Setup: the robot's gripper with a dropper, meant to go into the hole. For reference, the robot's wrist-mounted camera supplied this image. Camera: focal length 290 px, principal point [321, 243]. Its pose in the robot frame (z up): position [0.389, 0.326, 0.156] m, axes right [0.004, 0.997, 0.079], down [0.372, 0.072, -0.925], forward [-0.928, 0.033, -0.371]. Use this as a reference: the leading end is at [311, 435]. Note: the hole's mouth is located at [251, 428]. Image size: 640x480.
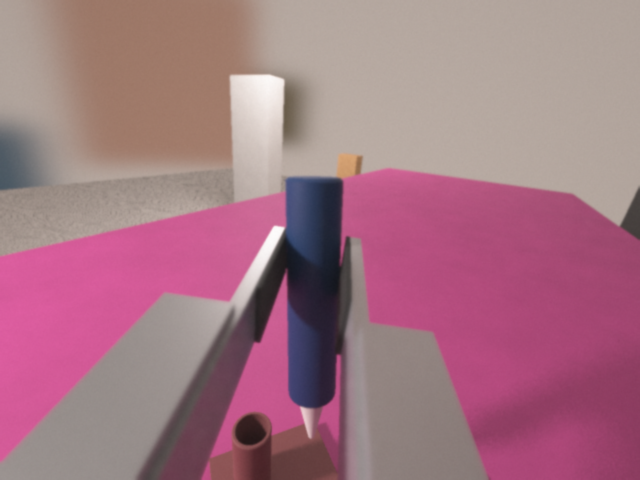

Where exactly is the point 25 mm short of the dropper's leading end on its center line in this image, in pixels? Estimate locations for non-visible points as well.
[312, 383]
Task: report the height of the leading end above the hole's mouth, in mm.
3.1
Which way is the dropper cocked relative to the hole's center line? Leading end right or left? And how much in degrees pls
3° right
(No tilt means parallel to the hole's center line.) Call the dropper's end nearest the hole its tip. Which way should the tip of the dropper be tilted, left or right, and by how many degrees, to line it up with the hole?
Left, 3 degrees
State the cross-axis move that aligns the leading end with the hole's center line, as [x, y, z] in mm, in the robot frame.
[-3.8, -24.4, 0.0]
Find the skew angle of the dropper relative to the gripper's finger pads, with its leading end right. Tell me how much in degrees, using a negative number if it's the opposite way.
6
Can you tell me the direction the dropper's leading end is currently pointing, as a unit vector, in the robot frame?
[0.11, 0.06, -0.99]
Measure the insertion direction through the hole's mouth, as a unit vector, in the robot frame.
[0.00, 0.00, -1.00]
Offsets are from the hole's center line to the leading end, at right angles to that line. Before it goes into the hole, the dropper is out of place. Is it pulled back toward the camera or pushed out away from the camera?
Pulled back
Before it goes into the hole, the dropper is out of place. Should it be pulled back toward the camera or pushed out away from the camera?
Pushed out
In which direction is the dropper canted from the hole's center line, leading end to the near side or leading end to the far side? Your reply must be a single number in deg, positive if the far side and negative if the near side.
-7
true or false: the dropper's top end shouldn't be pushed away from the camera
true
